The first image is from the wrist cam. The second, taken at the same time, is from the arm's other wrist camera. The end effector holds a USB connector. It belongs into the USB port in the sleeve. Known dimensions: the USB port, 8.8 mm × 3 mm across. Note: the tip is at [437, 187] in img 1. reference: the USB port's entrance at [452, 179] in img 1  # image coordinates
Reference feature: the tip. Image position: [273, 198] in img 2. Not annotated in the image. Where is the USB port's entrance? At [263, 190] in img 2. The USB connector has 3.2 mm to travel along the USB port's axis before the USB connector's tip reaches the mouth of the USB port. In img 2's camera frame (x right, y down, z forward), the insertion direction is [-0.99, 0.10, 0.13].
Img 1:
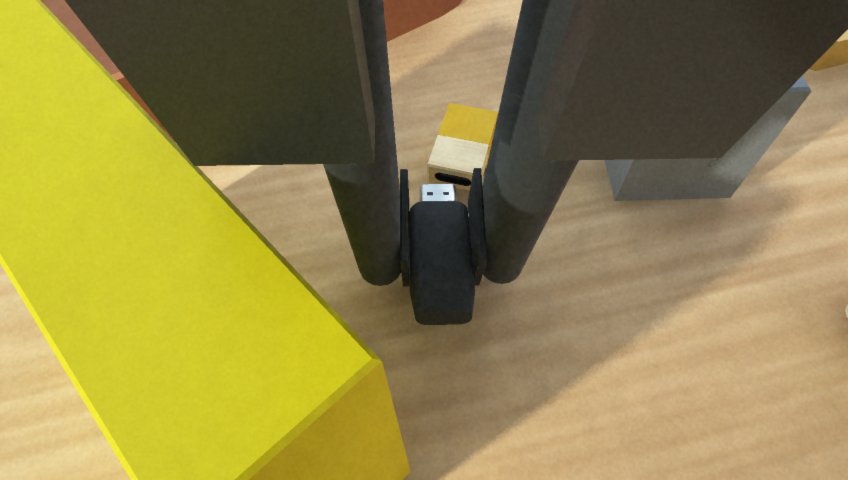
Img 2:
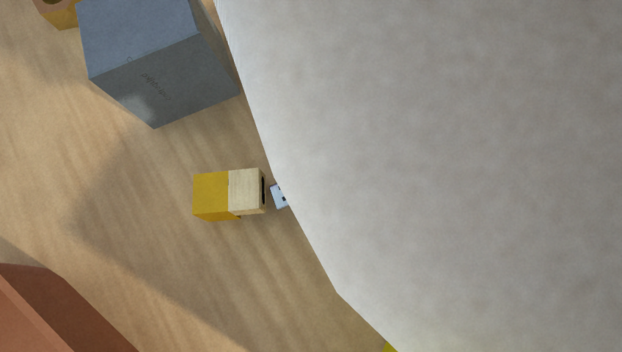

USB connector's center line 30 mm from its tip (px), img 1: [442, 295]
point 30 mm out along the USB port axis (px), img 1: [417, 290]
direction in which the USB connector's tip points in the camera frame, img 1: [-0.02, -0.76, 0.65]
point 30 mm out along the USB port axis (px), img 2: [364, 180]
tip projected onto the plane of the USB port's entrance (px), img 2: [263, 199]
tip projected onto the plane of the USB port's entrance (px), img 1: [441, 176]
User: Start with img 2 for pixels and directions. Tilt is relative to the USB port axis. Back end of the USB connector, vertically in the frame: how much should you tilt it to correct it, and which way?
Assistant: 18°, down
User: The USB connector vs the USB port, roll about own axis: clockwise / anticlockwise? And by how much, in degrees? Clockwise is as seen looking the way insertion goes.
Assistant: 0°
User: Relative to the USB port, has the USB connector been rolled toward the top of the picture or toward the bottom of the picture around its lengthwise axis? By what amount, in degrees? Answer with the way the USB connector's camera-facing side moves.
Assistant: 0°
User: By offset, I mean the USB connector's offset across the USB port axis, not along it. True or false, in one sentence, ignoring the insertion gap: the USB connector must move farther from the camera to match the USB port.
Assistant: True, it must move farther from the camera.
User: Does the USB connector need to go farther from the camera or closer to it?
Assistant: Farther from the camera, by 0.8 mm.
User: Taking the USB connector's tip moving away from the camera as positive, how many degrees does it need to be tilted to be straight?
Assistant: -3°
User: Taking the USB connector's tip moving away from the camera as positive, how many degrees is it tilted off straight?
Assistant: 3°
